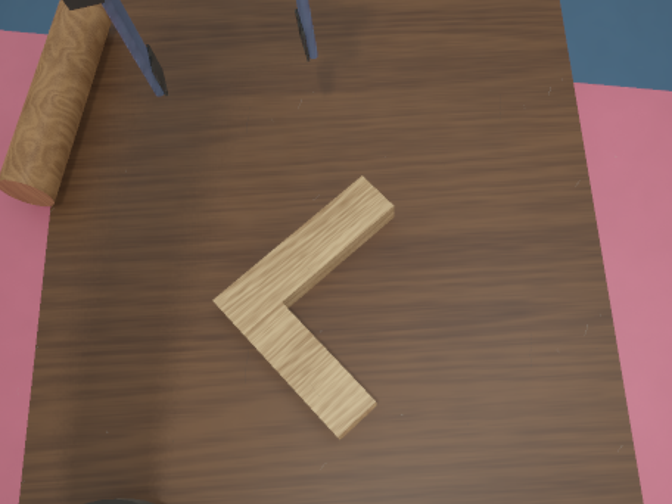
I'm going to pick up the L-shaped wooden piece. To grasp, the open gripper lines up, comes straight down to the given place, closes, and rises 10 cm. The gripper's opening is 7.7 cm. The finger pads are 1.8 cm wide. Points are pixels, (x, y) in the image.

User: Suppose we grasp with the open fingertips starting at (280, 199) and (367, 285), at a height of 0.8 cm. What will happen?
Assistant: It's held firmly, and lifts cleanly.
